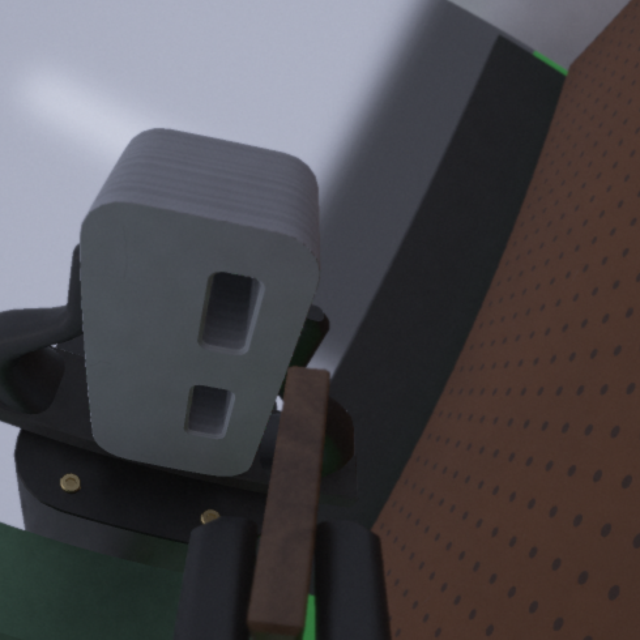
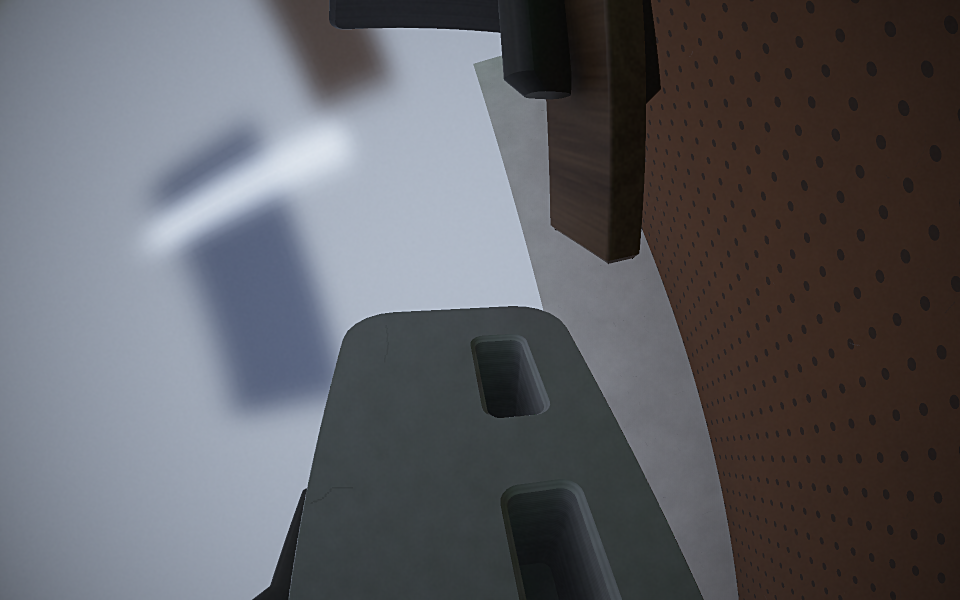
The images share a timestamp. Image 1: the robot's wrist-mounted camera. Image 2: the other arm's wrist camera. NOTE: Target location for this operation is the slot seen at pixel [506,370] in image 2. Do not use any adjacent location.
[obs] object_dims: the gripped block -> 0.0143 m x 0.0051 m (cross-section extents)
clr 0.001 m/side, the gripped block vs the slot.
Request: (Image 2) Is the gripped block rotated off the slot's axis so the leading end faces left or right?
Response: Right
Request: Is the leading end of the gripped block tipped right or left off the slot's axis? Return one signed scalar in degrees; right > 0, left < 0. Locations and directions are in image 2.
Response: 5
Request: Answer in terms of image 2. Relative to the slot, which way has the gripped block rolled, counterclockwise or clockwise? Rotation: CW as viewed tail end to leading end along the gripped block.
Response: Counterclockwise
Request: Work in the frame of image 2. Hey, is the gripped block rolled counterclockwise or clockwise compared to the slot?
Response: Counterclockwise
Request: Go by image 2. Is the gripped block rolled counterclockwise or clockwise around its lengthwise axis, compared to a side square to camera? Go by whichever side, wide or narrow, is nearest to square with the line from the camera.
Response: Counterclockwise
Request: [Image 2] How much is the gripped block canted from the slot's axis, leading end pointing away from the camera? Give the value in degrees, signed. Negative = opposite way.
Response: 2
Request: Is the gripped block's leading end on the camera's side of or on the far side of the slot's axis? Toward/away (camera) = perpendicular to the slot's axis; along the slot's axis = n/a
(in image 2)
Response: Far side
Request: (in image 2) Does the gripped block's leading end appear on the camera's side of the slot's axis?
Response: No
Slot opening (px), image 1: (229, 316)
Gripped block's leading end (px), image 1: (307, 399)
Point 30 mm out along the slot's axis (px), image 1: (203, 495)
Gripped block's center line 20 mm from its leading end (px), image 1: (289, 542)
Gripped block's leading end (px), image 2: (591, 243)
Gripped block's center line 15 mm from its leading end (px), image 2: (592, 127)
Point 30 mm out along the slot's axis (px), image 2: (517, 138)
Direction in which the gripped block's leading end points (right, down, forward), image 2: [0.08, 0.87, 0.49]
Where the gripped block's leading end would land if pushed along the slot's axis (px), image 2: (576, 346)
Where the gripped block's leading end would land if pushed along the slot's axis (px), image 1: (308, 311)
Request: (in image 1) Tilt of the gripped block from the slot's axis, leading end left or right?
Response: Right
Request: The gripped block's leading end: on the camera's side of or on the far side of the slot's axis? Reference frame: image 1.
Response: Camera's side
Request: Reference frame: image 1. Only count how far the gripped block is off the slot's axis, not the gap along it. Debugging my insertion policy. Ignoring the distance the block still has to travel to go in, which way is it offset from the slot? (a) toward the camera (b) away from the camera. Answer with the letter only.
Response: a
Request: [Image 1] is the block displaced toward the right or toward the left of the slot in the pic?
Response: toward the right
